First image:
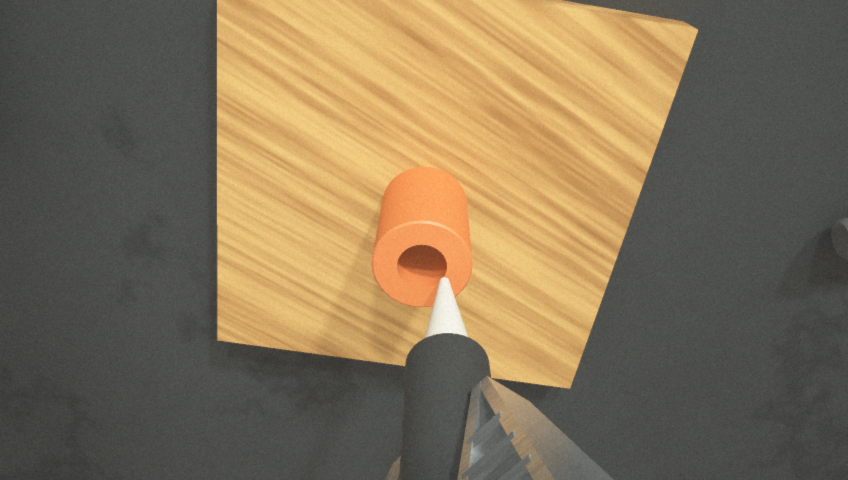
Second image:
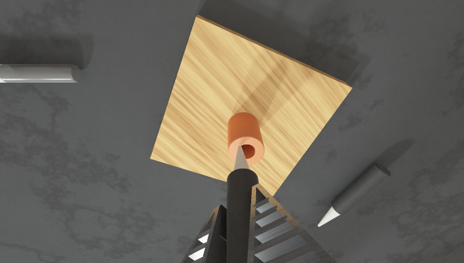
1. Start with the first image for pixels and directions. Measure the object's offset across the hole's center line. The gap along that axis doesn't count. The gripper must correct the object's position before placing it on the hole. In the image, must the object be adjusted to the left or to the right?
To the left
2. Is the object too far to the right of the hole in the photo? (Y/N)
Y
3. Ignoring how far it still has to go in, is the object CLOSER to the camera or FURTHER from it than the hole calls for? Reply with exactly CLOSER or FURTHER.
FURTHER
